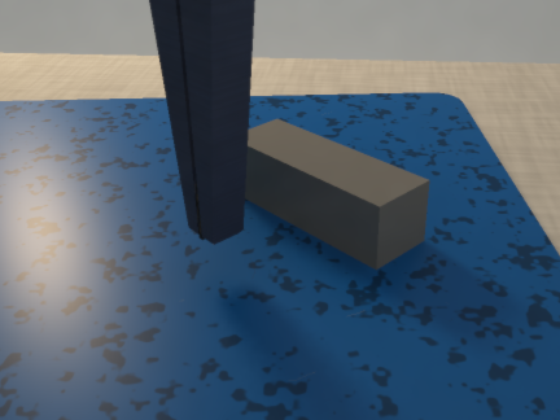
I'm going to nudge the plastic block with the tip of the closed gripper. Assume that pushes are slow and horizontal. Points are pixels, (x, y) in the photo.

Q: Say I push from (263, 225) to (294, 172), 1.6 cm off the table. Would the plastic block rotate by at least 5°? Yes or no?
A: Yes
